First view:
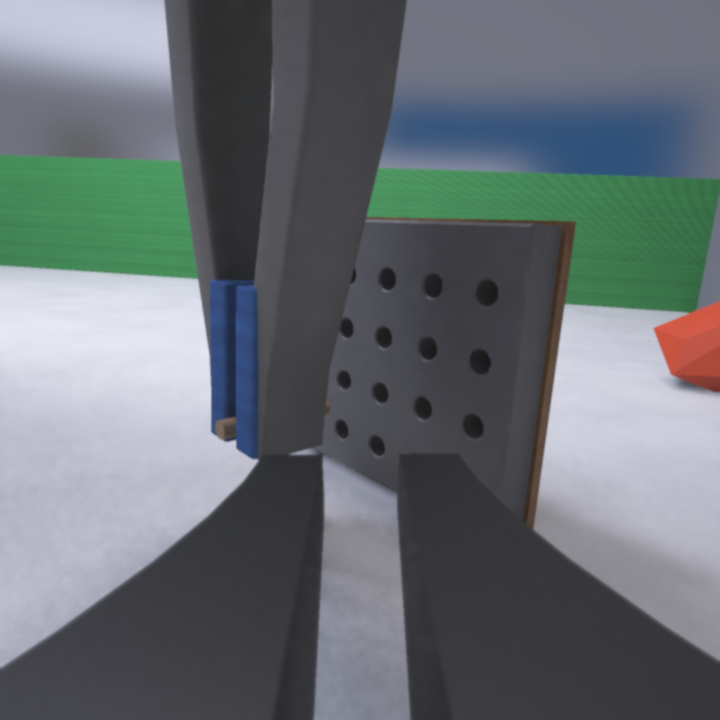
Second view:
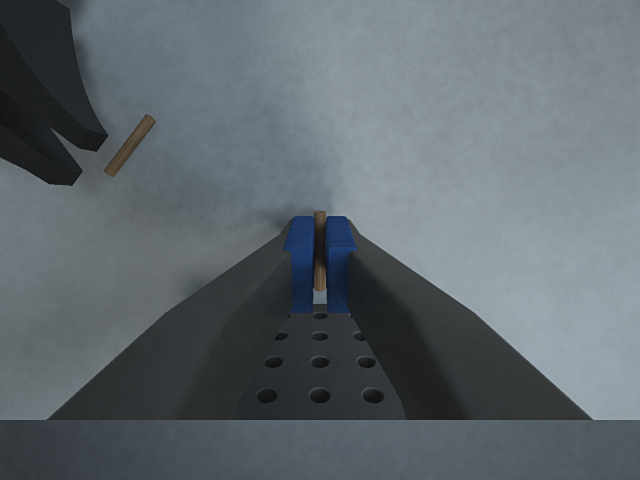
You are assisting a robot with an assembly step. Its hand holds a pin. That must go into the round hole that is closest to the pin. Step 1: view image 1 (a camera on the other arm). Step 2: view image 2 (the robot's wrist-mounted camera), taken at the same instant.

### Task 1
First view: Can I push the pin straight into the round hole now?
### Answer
Yes. It's lined up and straight, so guide it straight in.
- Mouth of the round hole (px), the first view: (379, 393)
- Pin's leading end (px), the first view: (324, 407)
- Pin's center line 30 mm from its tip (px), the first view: (239, 425)
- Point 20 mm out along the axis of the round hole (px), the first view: (334, 403)
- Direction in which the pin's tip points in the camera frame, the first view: [0.75, -0.11, 0.66]
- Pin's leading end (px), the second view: (320, 289)
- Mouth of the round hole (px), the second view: (319, 335)
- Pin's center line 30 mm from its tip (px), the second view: (320, 225)
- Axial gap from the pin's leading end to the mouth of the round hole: 23.9 mm
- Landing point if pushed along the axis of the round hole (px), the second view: (319, 334)
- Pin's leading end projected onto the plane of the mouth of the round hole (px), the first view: (379, 395)
